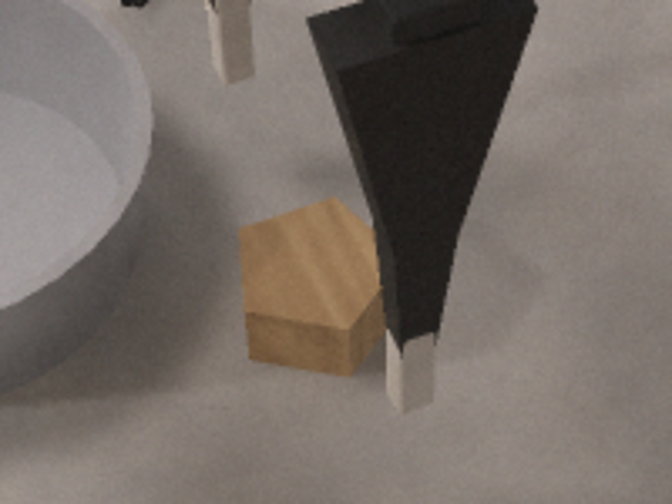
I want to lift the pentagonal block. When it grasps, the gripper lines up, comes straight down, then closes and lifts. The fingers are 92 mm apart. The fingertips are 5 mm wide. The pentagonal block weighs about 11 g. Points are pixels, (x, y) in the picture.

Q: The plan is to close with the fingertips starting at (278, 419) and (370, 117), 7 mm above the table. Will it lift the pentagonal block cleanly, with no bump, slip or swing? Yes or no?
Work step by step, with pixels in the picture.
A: Way in: clear.
The fingers overlap it by 11 mm from their tips.
Width at the pads: 36 mm
Once gripped, the pads press on it head-on.
Weight: about 11 g
Center of mass: (315, 288), 3 mm horizontally from the middle of where it's gripped
The pads can hold that.
Answer: Yes
